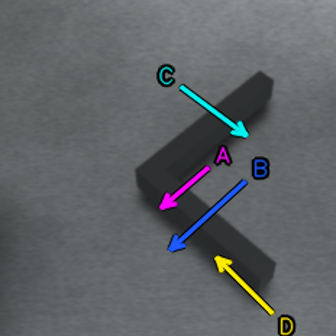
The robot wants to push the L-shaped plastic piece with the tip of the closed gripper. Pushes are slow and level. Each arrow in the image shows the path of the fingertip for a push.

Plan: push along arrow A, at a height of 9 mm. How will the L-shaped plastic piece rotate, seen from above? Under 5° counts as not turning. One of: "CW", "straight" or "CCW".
straight
